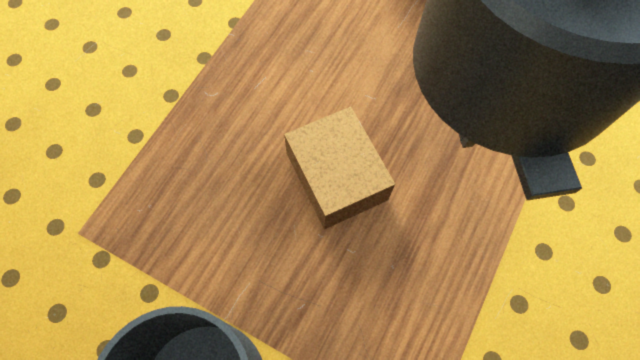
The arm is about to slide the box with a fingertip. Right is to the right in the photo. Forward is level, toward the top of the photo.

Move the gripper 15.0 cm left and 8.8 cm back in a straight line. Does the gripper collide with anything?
No
